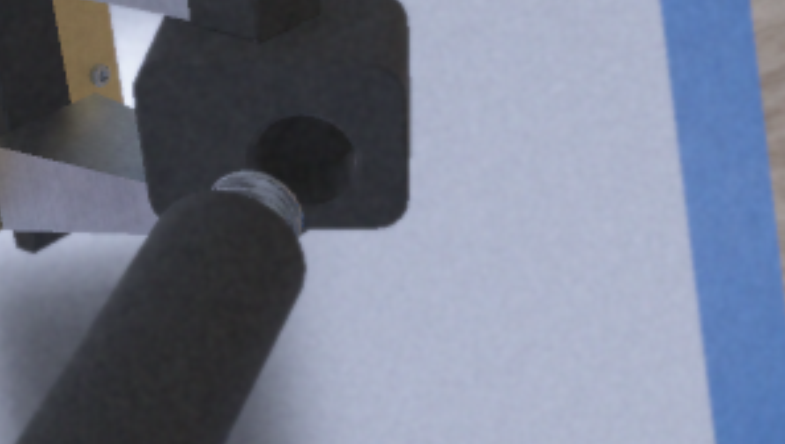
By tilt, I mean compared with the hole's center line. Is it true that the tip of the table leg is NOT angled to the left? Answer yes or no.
yes
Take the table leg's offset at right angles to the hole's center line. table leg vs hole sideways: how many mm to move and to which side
6 mm, right
